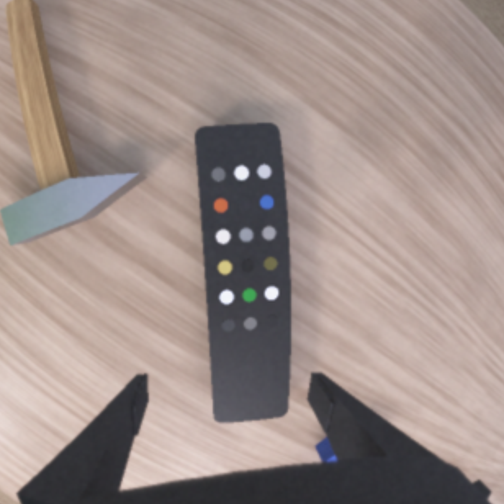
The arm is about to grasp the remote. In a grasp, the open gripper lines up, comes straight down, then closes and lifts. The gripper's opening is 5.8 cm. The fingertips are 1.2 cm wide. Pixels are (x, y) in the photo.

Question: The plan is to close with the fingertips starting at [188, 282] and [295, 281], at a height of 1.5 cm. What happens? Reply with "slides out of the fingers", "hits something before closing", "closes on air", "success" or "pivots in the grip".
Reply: success
